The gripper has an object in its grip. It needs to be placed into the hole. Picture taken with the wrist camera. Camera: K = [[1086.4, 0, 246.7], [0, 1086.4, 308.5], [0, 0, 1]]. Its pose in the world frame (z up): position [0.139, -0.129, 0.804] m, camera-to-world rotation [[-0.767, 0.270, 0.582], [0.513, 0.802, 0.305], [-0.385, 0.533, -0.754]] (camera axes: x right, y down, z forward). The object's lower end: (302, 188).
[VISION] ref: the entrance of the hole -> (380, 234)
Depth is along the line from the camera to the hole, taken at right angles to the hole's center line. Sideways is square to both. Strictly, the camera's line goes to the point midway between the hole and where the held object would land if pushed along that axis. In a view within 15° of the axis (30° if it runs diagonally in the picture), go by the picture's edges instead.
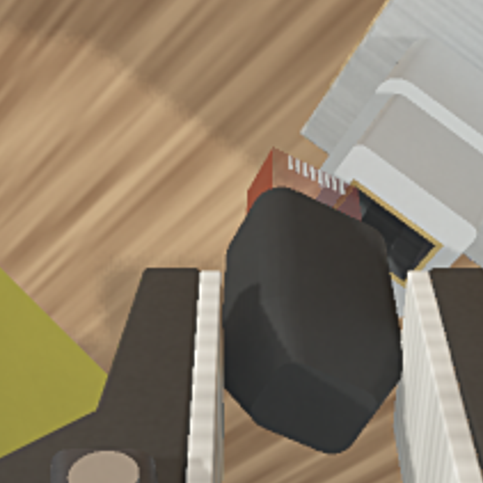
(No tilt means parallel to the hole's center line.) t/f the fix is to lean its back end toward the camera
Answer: false
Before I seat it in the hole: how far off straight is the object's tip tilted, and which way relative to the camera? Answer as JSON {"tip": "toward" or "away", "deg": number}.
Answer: {"tip": "away", "deg": 12}
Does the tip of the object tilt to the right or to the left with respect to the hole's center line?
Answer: Left
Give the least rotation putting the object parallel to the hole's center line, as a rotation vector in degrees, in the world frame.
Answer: [10, 19, 0]
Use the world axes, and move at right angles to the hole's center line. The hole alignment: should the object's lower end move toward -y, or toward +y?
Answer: +y
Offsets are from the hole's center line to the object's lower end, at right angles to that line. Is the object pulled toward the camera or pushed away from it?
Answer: pulled
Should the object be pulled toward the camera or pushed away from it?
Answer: pushed
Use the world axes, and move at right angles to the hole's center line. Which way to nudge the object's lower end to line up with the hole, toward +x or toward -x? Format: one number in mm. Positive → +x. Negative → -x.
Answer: -4.7
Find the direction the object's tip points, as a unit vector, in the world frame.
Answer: [0.33, -0.17, -0.93]
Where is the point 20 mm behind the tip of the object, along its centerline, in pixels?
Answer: (306, 273)
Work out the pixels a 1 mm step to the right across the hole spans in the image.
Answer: 8.1
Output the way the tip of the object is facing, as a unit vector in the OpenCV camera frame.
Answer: [0.02, -0.54, 0.84]
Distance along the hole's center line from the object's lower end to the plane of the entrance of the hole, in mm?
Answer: 2.6 mm
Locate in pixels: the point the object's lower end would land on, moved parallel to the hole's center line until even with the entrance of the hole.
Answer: (309, 179)
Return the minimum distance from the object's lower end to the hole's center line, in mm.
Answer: 11.1
